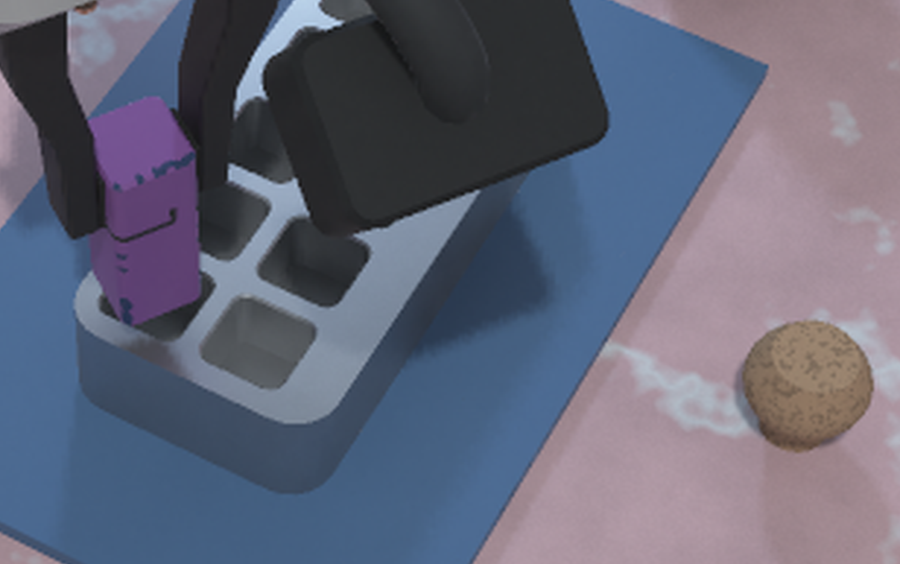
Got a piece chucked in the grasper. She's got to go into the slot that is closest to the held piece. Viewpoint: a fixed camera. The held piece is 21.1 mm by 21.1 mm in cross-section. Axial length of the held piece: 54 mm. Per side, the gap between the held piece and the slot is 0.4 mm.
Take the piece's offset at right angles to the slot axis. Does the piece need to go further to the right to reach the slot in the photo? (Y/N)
Y
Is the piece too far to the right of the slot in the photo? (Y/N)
N
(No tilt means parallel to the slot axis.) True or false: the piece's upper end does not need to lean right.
false
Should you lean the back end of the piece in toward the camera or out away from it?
away
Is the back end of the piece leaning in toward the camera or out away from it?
toward
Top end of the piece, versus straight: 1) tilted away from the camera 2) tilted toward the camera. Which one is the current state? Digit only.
2
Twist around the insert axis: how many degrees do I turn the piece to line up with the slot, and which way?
34°, counterclockwise
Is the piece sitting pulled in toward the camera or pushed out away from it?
Pulled in toward the camera, 4.1 mm.
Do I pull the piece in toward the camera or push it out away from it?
Push it out away from the camera, 4.1 mm.
